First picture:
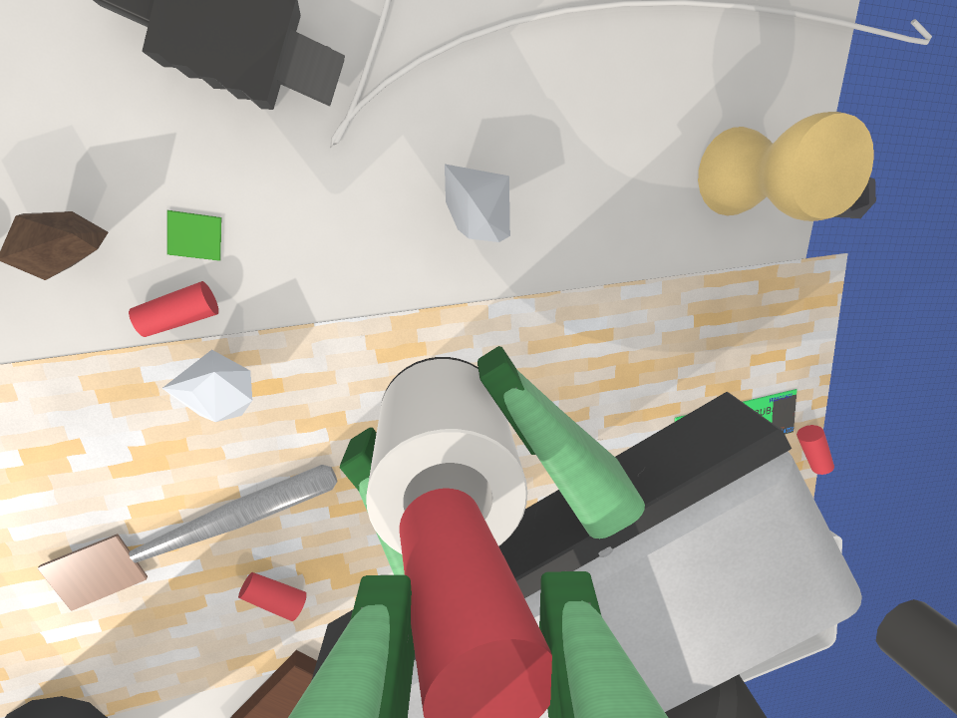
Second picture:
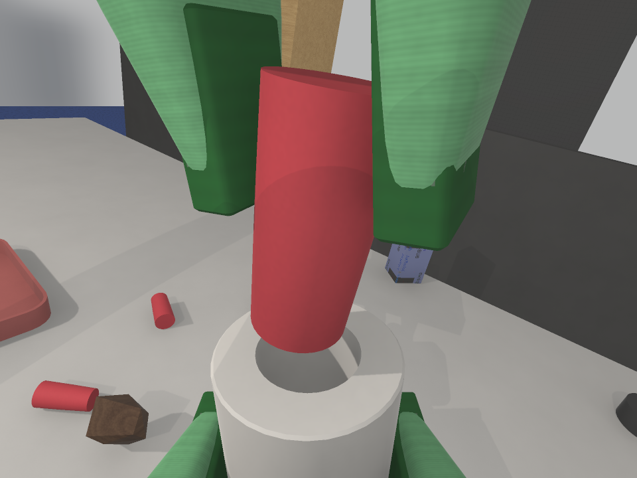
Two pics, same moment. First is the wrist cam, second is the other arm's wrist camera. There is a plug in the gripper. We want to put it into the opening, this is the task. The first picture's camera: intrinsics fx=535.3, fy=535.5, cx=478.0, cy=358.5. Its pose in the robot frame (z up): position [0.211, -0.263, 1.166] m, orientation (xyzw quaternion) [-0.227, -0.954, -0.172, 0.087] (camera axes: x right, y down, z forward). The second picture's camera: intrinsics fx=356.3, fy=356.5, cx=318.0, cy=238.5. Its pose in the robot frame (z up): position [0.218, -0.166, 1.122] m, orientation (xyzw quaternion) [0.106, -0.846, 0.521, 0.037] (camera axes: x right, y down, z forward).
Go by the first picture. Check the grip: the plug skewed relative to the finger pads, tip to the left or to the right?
Left
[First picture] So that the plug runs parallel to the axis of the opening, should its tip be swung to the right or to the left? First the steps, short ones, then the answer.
Tip at (440, 524)
30 mm back along its center line: (486, 673)
If it were straight, that would be at (448, 684)
The difference has a component of 38.9 px to the right
At about 8.25 px/mm, that's 38.9 / 8.25 = 4.7 mm
Its back end leans asin(4.7 / 30) = 9° that way, so its tip points to the left
Answer: Right
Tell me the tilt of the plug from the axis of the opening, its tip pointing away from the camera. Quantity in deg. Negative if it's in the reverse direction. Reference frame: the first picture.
+1
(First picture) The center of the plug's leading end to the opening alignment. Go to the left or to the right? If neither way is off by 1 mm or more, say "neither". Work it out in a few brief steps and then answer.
Tip at (440, 524), opening at (448, 501)
Gap along the axis ≈ 5.9 mm
Pushed straight in, it lands at (439, 503)
Its miss has a component of 8.8 px to the left
Scale that way ≈ 5.47 px/mm
Offset = 8.8 / 5.47 = 1.6 mm
Answer: Right
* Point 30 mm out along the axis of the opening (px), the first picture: (458, 640)
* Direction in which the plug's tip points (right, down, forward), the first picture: [-0.25, -0.32, 0.91]
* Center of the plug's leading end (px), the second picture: (298, 316)
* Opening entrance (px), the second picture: (308, 349)
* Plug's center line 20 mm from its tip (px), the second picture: (319, 194)
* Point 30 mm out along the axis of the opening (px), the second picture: (307, 158)
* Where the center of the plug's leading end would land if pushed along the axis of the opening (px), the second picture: (299, 346)
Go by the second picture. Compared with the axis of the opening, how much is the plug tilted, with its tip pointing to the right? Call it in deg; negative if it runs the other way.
-8
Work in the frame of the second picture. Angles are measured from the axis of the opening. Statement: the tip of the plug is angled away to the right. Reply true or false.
false
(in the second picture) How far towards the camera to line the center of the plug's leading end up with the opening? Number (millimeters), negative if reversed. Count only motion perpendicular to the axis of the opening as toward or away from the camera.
+0.7
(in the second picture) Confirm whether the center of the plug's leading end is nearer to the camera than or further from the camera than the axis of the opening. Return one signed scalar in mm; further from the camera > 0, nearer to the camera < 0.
+0.7
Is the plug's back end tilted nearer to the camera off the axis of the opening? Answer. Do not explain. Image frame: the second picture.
Yes
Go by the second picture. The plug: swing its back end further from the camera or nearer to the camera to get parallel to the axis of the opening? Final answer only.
Further
